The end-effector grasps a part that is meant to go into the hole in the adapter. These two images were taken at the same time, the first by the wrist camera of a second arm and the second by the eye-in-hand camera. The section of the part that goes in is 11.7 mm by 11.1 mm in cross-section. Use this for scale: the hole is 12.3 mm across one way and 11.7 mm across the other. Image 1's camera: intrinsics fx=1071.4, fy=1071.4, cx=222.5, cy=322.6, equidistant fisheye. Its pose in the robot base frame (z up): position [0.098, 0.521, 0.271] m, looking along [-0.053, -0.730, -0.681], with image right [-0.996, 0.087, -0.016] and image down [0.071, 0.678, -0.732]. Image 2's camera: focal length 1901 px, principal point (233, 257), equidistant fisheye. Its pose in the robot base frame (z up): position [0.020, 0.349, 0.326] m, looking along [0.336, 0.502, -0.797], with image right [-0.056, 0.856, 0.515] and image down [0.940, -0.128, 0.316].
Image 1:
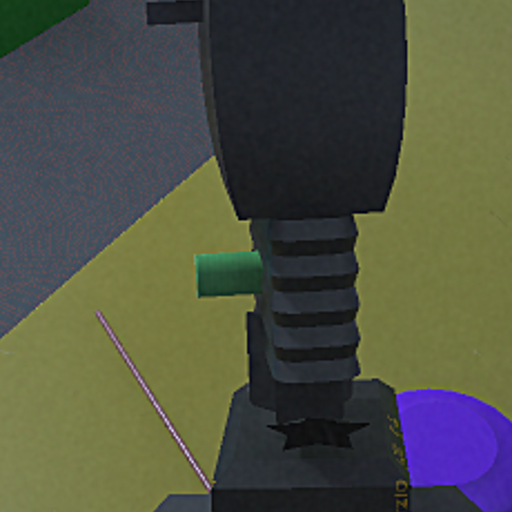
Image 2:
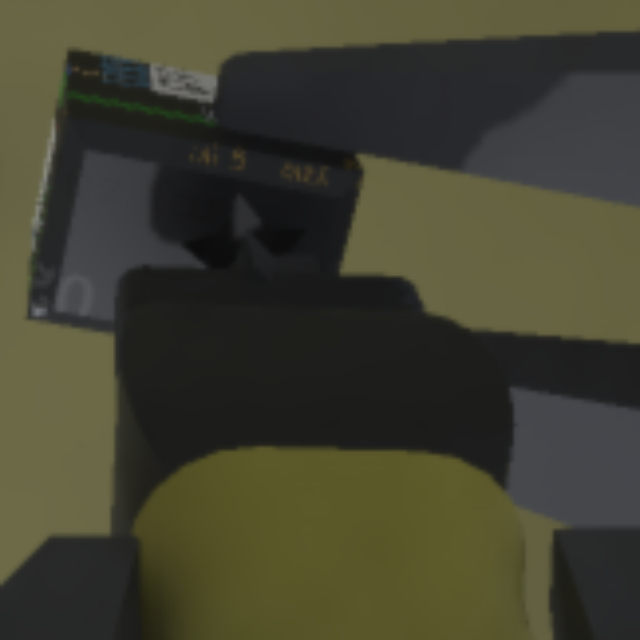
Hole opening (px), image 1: (318, 431)
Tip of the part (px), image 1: (304, 407)
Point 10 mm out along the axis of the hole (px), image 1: (315, 347)
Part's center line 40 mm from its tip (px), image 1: (290, 38)
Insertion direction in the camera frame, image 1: [0.05, 0.96, 0.28]
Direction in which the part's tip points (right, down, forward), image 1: [0.05, 0.96, 0.27]
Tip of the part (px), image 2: (260, 285)
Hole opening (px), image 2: (245, 256)
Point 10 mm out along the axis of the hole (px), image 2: (254, 293)
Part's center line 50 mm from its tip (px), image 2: (317, 531)
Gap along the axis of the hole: 3.5 mm
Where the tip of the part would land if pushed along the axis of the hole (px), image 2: (257, 273)
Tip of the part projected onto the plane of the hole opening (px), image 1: (304, 436)
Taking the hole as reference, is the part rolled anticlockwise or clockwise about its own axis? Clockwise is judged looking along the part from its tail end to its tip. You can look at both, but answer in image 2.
Anticlockwise
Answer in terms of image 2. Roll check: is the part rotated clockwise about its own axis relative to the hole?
No
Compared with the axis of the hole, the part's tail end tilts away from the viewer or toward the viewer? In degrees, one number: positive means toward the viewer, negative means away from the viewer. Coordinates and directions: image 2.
0.3
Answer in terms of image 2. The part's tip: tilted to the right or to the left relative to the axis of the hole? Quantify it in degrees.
Right, 0.4°
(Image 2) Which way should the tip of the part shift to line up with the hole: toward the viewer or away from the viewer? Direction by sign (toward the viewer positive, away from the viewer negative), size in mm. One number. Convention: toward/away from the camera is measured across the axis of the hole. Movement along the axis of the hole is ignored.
2.0
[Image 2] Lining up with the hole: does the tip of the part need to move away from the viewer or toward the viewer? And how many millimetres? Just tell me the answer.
Toward, 2.0 mm
